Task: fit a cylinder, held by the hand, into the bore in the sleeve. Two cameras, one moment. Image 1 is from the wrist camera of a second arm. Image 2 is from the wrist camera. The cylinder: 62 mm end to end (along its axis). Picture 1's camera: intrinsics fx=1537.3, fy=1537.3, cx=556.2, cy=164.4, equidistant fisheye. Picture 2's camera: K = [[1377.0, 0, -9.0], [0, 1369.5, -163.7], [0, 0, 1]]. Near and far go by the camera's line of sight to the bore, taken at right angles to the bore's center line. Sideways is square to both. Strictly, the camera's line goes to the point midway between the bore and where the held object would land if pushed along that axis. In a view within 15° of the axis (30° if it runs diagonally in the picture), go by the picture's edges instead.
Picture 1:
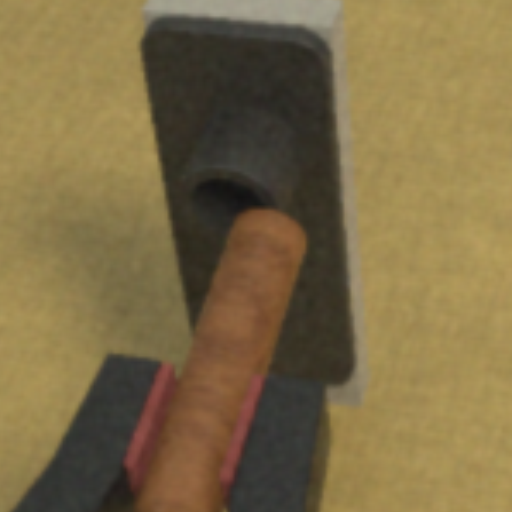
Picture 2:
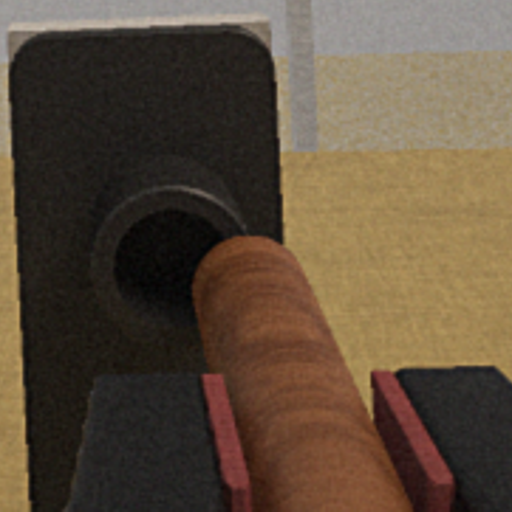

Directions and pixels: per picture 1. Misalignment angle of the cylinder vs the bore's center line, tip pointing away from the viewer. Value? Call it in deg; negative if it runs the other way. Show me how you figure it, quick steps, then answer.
If it were straight, the cylinder would be seen about 47° from end-on
It's seen about 49° from end-on
Its rear end leans 49 - 47 = 2° away from the viewer, so its tip points toward the viewer
Answer: -2
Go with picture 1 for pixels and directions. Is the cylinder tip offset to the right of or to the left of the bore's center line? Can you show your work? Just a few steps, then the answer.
Tip at (272, 228), bore at (228, 208)
Gap along the axis ≈ 2.1 mm
Pushed straight in, it lands at (275, 220)
Its miss has a component of 47.7 px to the right
Scale that way ≈ 5.82 px/mm
Offset = 47.7 / 5.82 = 8.2 mm
Answer: Right
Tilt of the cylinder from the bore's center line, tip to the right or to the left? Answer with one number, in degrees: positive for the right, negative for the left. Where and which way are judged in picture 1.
-1
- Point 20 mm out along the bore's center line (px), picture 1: (195, 291)
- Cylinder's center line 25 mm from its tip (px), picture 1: (234, 340)
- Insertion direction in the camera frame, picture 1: [0.12, -0.65, 0.75]
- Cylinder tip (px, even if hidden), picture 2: (248, 285)
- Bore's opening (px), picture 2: (173, 268)
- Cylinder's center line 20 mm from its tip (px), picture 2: (273, 360)
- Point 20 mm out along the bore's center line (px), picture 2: (186, 330)
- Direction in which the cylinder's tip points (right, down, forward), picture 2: [0.06, -0.04, 1.00]
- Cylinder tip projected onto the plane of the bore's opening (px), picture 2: (246, 280)
